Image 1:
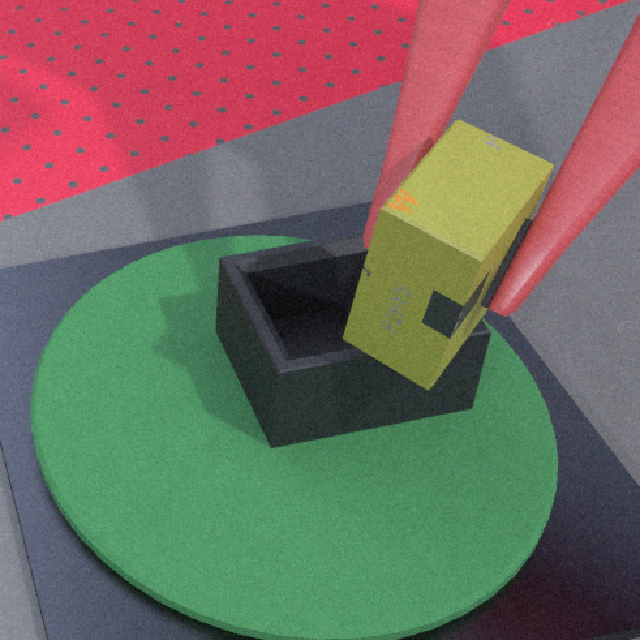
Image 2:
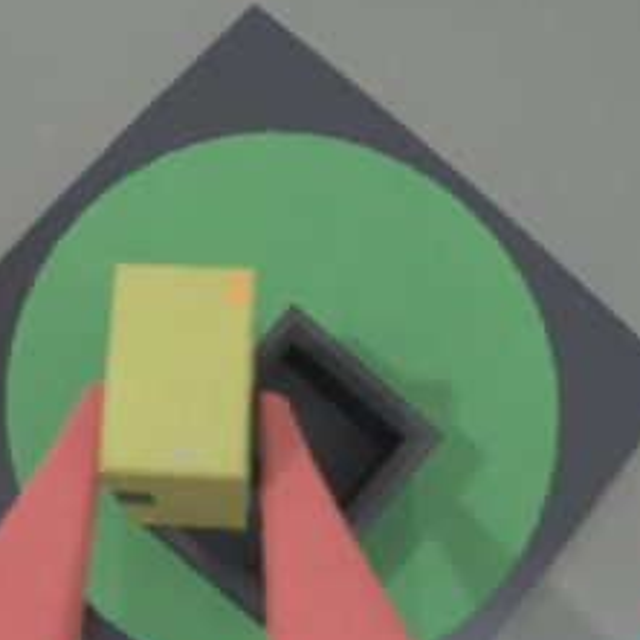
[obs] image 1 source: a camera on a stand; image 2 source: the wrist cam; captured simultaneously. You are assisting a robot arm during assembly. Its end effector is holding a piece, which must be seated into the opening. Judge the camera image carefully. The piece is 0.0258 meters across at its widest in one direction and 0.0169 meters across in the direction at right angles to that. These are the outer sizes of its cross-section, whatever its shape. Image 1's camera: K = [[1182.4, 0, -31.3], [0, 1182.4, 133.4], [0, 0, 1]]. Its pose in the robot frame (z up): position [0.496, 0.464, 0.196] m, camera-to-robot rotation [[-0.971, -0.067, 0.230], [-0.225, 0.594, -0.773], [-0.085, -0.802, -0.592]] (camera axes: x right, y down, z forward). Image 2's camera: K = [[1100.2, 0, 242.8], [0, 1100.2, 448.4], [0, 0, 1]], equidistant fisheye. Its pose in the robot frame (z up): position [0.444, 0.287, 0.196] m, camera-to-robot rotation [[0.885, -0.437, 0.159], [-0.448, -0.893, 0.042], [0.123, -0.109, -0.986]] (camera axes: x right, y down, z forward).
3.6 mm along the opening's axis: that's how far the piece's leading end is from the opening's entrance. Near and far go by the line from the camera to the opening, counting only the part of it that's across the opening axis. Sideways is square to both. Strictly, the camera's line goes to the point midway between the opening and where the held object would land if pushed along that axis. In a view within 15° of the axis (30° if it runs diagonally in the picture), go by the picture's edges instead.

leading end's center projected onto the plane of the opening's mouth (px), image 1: (416, 333)
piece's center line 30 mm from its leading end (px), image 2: (182, 385)
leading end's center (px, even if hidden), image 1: (419, 319)
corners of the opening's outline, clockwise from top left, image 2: (296, 338), (409, 437), (277, 596), (160, 495)

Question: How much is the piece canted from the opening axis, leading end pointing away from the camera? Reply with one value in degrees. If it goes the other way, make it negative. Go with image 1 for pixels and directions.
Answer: 9

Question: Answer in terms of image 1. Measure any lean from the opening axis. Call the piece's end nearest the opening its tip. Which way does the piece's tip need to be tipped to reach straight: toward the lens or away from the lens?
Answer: Toward the lens, by 9°.

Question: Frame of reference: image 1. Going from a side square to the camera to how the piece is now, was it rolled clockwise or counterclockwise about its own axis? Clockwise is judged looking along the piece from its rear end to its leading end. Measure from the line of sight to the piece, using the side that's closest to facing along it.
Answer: clockwise
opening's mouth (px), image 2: (287, 465)
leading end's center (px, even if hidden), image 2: (193, 441)

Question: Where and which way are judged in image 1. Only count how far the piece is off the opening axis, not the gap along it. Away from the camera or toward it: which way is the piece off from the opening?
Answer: toward
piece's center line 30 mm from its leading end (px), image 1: (457, 215)
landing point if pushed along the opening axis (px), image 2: (191, 444)
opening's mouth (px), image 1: (349, 291)

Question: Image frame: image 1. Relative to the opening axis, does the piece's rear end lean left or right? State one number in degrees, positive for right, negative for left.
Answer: 5

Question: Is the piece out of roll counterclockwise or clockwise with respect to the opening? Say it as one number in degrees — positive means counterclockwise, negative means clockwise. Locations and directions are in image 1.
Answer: 37

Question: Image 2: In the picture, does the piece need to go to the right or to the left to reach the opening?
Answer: It needs to go to the right.

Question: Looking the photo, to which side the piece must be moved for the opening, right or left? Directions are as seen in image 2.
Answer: Right
